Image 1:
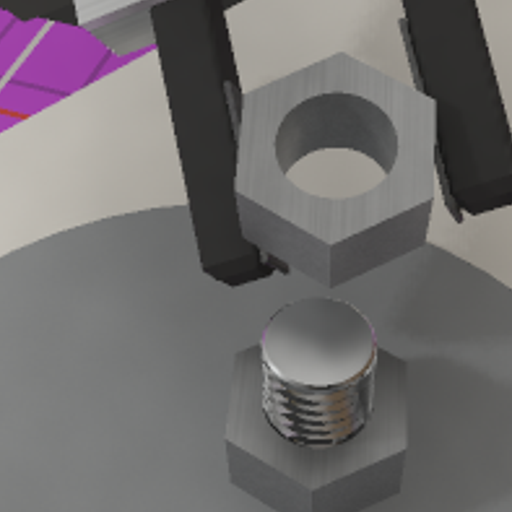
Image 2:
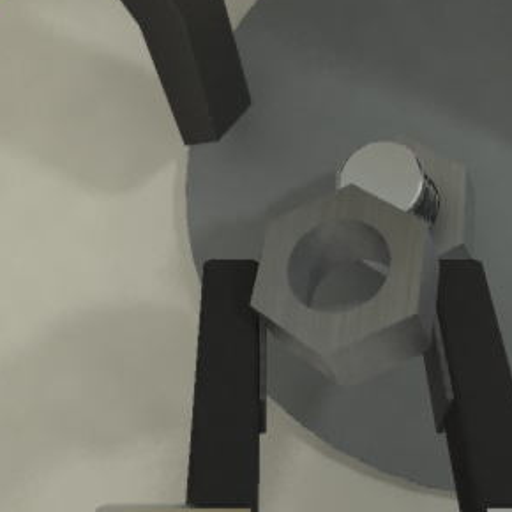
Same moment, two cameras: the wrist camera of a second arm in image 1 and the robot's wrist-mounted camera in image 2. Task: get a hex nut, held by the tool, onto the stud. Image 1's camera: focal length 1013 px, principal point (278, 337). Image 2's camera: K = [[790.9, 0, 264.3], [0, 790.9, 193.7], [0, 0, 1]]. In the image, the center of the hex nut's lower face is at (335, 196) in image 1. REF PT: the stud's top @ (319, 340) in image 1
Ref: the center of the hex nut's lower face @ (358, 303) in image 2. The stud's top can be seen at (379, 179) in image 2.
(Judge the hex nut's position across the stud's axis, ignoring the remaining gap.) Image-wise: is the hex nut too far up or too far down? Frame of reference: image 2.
Too far down

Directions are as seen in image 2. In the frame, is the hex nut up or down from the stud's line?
It's down from the line in the frame.

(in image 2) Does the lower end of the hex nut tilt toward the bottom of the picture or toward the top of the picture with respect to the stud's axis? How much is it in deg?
down, 14°

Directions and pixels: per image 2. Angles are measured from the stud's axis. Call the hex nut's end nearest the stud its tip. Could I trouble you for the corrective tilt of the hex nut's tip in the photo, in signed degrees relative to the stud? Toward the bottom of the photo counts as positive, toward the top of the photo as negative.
-14°

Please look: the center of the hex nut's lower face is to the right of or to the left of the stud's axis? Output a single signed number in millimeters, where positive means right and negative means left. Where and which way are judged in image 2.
-4

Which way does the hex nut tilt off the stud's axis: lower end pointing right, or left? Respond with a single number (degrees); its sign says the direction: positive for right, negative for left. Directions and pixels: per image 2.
-2

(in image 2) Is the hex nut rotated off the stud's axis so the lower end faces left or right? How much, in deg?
left, 2°
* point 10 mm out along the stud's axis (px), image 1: (319, 293)
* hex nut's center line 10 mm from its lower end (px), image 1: (336, 159)
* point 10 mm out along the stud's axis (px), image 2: (365, 159)
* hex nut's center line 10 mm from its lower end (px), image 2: (343, 275)
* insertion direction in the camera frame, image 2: [0.36, 0.32, 0.88]
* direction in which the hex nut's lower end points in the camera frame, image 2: [0.32, 0.54, 0.78]
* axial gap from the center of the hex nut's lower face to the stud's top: 4 mm
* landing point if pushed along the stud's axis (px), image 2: (363, 307)
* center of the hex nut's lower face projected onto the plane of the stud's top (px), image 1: (335, 214)
